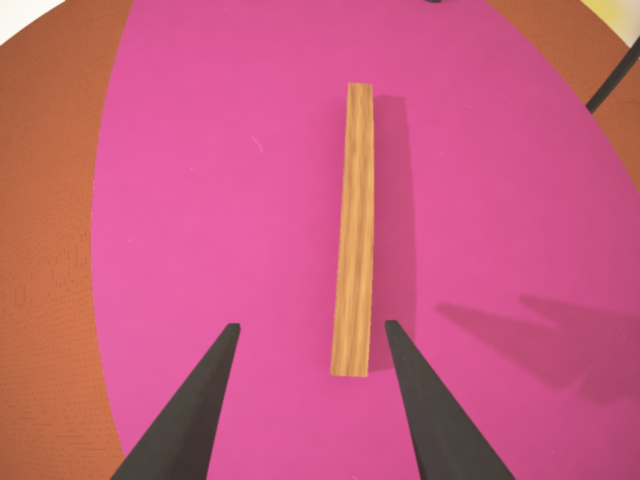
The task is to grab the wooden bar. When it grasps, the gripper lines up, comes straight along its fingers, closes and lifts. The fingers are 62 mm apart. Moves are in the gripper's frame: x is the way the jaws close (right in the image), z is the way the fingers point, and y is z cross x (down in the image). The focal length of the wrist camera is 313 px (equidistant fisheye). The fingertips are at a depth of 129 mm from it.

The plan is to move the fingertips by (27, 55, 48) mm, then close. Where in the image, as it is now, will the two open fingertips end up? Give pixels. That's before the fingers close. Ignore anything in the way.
(309, 351) and (403, 347)

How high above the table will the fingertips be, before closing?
17 mm

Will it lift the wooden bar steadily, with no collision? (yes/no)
yes

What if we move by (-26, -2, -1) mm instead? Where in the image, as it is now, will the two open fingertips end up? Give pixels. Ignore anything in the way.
(183, 322) and (322, 324)

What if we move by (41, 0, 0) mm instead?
(336, 326) and (470, 316)

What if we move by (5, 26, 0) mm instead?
(258, 370) and (389, 366)

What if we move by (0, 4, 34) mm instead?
(254, 295) and (371, 292)

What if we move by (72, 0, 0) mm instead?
(406, 322) and (522, 309)

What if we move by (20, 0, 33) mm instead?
(291, 289) and (409, 285)

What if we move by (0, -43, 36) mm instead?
(246, 207) and (374, 204)

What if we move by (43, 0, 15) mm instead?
(338, 308) and (461, 301)
